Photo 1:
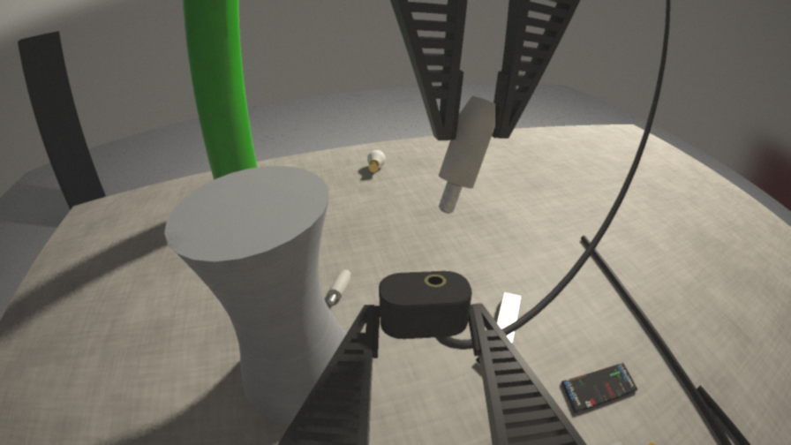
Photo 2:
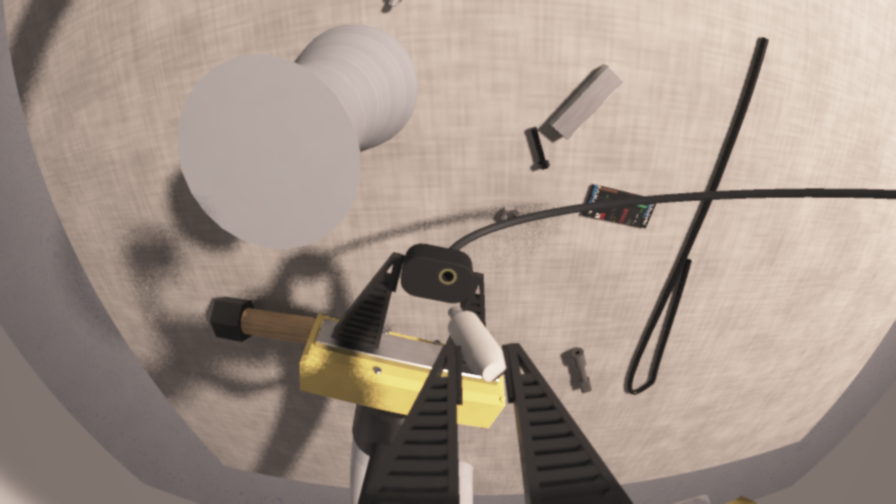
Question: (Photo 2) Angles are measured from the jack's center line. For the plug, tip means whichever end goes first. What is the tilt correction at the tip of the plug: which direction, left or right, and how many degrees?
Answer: Right, 18.4°
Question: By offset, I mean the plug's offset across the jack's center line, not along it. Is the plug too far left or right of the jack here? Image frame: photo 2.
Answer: right
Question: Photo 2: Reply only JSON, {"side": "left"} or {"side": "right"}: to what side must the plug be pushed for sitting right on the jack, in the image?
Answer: {"side": "left"}
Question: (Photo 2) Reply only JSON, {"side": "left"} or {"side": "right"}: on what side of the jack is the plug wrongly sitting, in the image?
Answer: {"side": "right"}
